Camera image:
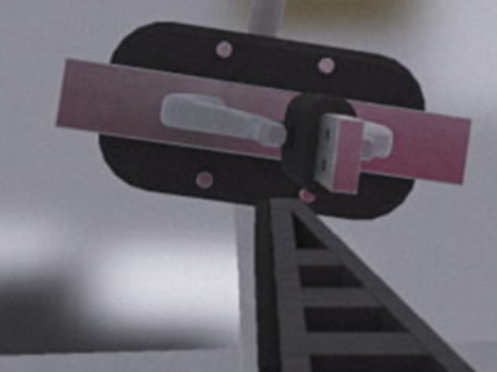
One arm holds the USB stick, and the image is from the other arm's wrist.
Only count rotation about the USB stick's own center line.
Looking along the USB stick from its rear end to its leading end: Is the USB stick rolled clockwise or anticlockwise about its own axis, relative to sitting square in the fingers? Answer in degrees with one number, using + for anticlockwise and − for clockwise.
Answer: -1.9
